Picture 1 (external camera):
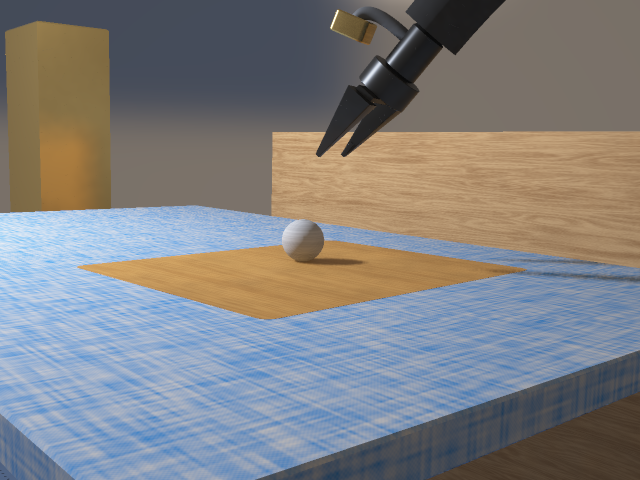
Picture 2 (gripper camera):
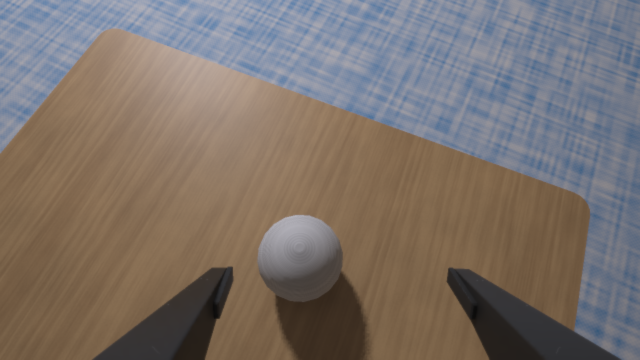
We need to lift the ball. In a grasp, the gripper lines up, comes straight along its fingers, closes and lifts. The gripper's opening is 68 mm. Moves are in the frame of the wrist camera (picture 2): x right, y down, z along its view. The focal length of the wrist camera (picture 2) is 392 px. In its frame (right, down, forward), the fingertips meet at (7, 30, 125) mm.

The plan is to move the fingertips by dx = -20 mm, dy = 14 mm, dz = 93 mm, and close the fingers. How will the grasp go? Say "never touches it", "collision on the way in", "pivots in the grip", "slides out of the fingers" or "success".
success

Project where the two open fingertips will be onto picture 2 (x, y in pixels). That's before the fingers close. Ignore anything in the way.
(234, 259) and (357, 259)

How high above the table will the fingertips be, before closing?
29 mm
